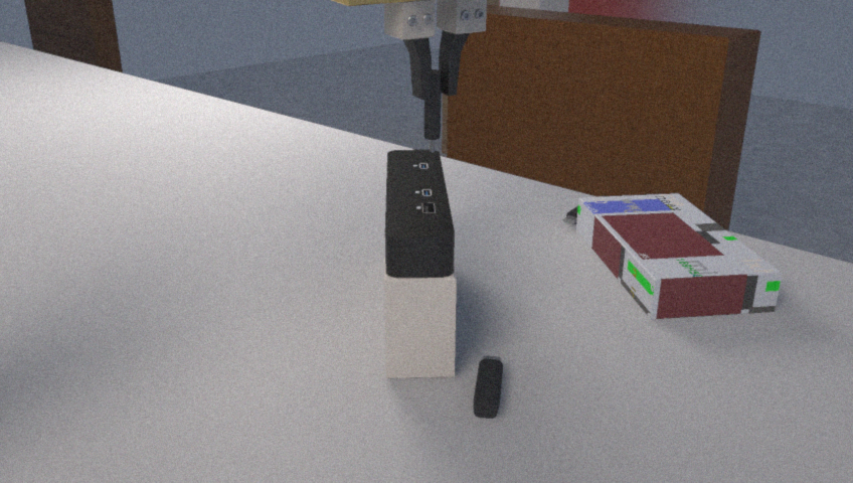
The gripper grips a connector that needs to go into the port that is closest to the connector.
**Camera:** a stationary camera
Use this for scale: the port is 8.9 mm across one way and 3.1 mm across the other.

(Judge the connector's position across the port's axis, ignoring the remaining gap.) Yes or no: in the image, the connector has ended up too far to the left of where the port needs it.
No

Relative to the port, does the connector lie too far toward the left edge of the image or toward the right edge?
It lies too far toward the right edge.

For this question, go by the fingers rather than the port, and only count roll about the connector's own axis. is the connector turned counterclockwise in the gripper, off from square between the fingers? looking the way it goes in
no
